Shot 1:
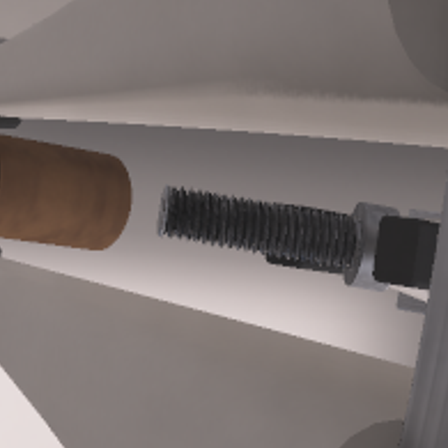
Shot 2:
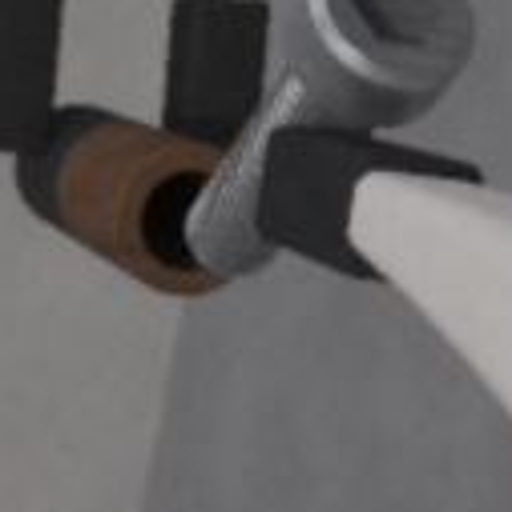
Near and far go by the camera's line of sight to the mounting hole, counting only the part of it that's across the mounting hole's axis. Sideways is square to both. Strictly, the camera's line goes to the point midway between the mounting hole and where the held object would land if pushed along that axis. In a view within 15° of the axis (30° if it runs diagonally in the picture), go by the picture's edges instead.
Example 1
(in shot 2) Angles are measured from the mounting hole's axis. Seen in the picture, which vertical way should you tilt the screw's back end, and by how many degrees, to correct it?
Down, 32°
